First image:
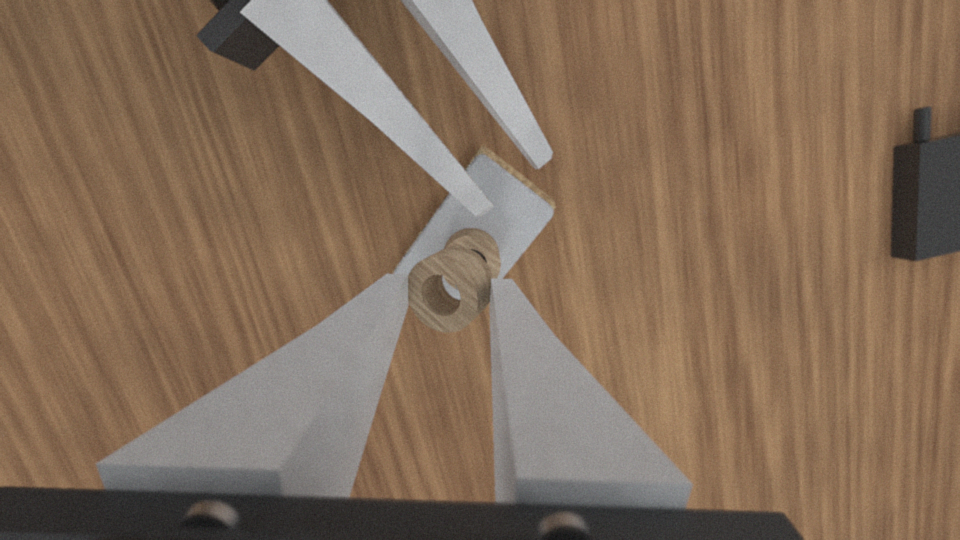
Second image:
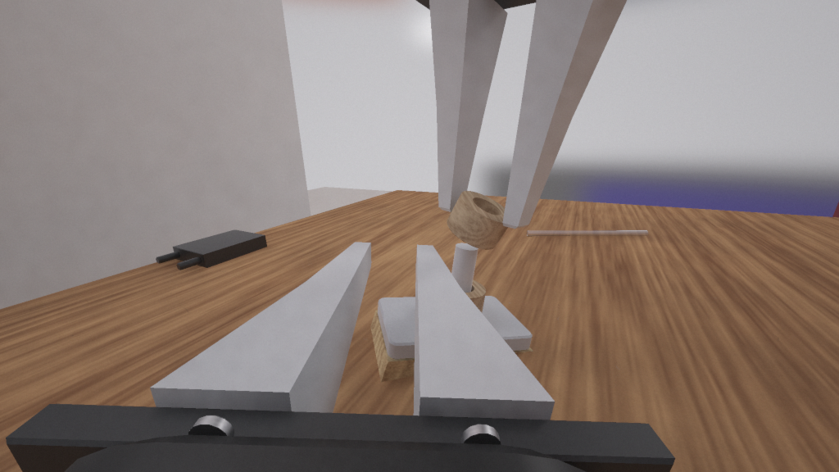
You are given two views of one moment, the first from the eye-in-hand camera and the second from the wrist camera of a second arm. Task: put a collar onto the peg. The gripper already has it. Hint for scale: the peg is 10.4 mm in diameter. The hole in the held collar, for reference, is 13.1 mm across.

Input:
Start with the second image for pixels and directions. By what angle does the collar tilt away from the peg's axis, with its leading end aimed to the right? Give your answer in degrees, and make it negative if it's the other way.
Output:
-19

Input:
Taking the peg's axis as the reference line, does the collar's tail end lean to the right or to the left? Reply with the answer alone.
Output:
right

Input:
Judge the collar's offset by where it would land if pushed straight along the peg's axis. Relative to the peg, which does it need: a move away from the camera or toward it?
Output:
away

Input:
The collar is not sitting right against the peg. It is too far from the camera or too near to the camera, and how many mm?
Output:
Too near to the camera, by 4 mm.

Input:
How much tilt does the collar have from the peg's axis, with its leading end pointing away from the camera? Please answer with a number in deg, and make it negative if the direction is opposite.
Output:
12

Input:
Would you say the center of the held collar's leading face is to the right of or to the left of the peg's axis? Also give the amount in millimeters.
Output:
right, 1 mm

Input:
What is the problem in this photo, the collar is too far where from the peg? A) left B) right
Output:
B
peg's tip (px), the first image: [469, 282]
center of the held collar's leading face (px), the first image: [460, 281]
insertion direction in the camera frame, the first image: [0.00, -0.32, 0.95]
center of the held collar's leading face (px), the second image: [471, 232]
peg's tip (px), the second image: [467, 246]
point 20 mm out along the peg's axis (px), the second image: [473, 203]
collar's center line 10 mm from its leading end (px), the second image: [482, 213]
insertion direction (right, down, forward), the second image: [-0.11, 0.95, 0.28]
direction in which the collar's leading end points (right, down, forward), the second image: [-0.39, 0.78, 0.49]
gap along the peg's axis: 8 mm
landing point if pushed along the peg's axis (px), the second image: [468, 249]
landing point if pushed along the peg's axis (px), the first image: [461, 273]

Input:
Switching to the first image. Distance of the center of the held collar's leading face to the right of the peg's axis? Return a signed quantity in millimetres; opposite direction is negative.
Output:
-3

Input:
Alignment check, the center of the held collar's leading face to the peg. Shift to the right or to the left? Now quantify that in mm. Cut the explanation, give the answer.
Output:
right, 3 mm
